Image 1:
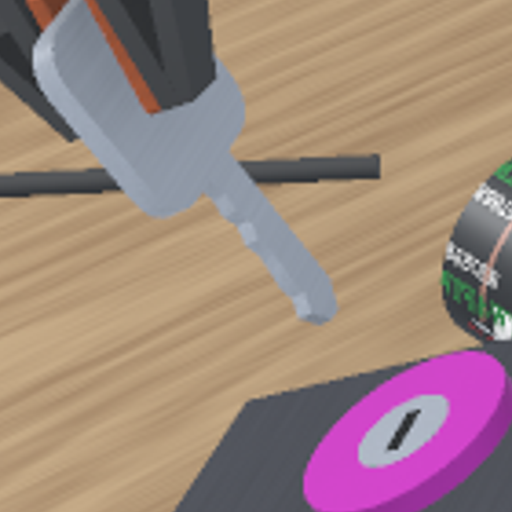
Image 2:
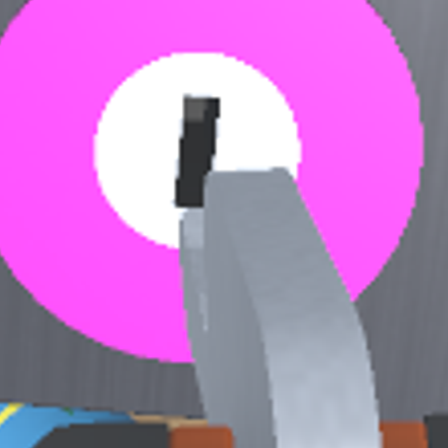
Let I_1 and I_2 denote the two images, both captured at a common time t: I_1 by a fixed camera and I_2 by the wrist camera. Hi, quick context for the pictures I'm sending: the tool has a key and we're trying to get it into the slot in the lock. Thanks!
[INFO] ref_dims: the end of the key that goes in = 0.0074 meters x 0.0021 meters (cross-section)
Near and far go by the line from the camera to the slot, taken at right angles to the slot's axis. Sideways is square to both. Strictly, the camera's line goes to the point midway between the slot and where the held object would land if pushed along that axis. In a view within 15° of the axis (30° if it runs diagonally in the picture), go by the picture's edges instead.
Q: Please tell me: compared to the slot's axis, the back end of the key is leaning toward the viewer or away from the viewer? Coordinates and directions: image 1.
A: away
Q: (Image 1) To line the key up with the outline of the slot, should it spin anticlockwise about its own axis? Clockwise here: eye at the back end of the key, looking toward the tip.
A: no
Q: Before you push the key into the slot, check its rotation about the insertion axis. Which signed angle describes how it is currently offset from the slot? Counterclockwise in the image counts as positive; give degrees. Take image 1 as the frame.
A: +8°
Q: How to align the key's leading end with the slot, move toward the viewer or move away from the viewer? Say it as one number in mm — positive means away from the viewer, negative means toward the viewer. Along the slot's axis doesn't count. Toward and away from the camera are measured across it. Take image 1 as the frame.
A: -1
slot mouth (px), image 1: (403, 430)
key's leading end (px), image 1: (328, 317)
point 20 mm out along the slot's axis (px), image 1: (317, 311)
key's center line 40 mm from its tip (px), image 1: (128, 67)
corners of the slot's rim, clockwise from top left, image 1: (408, 411), (422, 408), (398, 449), (384, 452)
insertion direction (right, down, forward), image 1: [0.48, 0.76, 0.43]
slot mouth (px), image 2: (197, 152)
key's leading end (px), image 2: (198, 251)
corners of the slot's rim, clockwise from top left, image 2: (184, 94), (221, 97), (209, 209), (173, 206)
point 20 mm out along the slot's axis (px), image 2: (201, 245)
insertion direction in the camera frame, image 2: [-0.08, -0.39, 0.92]
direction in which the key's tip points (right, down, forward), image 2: [-0.15, -0.39, 0.91]
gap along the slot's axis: 18 mm
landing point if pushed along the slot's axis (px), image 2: (194, 165)
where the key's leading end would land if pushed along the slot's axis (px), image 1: (406, 425)
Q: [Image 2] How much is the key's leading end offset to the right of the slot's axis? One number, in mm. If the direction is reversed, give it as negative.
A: 0
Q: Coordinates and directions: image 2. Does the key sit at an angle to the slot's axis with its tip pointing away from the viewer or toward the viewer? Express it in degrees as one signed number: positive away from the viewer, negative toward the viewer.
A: -1
